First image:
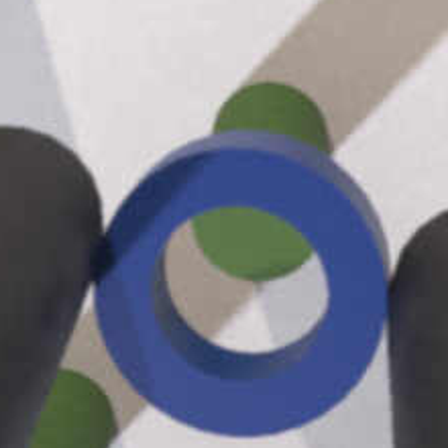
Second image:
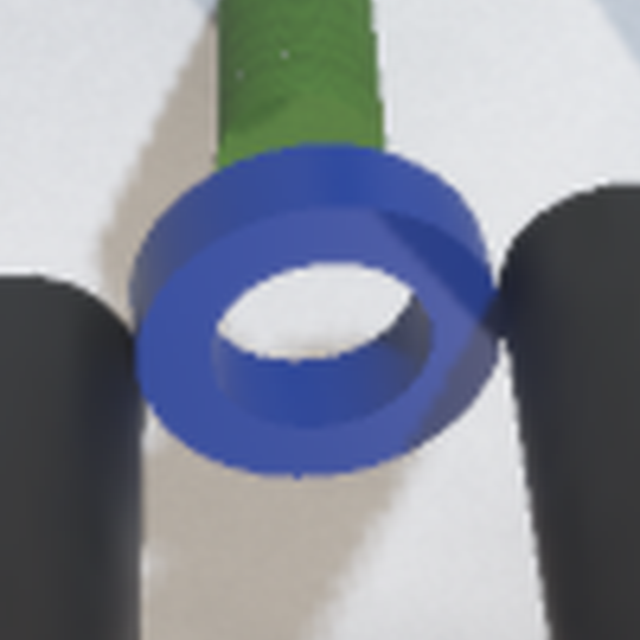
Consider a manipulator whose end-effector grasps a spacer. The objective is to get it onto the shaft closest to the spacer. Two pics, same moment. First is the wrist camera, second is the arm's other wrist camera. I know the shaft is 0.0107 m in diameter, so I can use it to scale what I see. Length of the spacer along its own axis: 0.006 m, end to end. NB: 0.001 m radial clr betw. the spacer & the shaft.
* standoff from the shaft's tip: 11.4 mm
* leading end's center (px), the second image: (308, 281)
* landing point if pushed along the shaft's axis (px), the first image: (258, 211)
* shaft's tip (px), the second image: (301, 166)
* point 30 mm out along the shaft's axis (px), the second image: (313, 470)
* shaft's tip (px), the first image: (257, 220)
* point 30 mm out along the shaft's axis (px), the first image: (230, 398)
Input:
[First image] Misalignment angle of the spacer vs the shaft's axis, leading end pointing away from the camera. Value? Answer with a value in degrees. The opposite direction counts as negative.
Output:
6
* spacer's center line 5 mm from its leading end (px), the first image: (240, 289)
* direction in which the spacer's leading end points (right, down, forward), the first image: [0.11, -0.09, 0.99]
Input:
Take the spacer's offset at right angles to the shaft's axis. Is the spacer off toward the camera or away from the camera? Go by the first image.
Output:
toward the camera
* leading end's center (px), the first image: (249, 269)
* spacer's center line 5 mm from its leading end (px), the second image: (319, 336)
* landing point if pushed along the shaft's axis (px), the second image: (304, 176)
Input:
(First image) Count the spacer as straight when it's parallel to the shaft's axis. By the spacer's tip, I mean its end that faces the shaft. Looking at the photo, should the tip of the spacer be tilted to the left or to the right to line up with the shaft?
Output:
To the left.
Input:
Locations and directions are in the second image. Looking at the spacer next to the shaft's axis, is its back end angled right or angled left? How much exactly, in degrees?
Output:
right, 6°
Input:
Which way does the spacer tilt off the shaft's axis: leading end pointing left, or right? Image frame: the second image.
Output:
left
